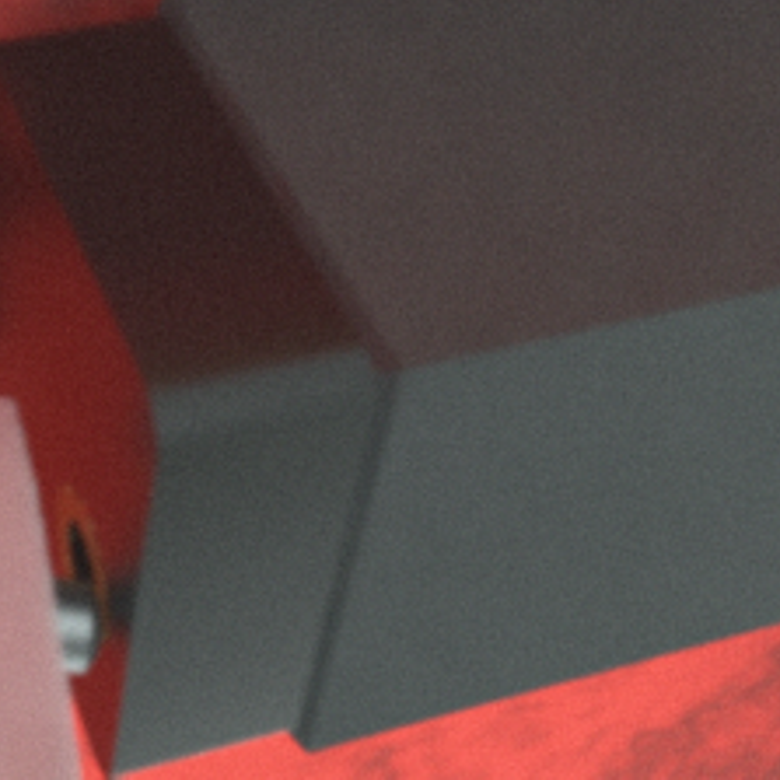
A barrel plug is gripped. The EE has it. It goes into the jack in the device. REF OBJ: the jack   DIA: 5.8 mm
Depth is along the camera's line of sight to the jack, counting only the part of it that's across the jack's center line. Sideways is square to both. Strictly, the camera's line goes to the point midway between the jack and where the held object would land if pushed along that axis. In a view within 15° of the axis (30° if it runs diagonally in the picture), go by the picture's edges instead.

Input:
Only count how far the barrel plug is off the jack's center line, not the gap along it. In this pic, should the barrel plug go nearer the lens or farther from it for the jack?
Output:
Farther
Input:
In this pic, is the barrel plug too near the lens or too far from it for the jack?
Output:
Too near
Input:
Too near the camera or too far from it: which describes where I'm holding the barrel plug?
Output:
Too near the camera.
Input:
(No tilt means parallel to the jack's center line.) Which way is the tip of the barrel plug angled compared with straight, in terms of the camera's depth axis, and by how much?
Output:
Toward the camera, 5°
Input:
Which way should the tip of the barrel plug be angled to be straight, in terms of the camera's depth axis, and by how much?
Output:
Away from the camera, 5°
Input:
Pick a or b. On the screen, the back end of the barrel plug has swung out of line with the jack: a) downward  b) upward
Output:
b
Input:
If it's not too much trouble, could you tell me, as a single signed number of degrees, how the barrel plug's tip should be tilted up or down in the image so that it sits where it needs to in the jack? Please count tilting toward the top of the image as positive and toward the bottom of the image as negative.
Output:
+17°
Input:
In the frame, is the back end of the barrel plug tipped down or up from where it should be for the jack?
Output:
up
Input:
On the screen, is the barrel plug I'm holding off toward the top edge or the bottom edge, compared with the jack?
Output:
bottom
